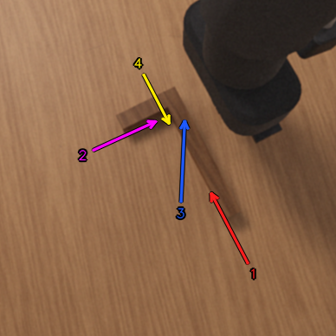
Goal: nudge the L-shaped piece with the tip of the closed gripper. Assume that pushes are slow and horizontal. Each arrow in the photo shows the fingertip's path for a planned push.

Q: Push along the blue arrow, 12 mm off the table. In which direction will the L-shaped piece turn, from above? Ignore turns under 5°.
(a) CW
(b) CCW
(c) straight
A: c
